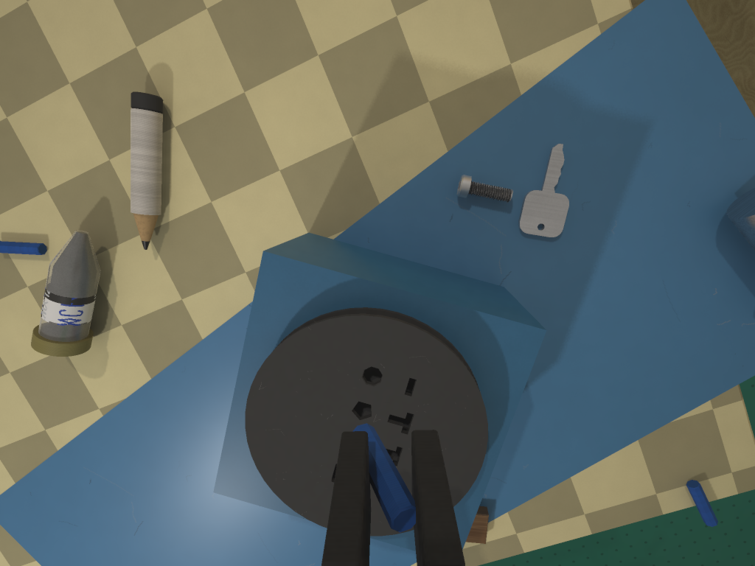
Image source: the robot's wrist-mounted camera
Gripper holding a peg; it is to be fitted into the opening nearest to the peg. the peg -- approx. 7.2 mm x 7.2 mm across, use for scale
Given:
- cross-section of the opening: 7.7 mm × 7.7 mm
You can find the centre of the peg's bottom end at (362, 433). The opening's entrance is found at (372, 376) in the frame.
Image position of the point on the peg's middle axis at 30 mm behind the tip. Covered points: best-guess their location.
(402, 513)
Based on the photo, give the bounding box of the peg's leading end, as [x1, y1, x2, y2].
[351, 424, 372, 442]
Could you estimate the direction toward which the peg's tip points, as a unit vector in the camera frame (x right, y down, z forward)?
[-0.35, -0.31, 0.88]
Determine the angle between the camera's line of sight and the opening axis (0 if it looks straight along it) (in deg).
25 degrees
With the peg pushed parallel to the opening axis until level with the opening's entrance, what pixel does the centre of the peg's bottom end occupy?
(375, 367)
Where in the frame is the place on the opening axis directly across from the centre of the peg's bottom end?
(358, 444)
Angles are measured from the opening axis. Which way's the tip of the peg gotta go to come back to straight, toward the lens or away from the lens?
Away
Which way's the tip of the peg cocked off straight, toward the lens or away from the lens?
Toward
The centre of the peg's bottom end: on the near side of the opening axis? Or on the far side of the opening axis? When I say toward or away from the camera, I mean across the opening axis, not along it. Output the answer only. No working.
Near side
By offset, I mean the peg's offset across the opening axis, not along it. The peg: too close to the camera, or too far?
Too close
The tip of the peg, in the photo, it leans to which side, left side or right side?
left
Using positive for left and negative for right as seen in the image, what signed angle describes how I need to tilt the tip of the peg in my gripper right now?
-26°
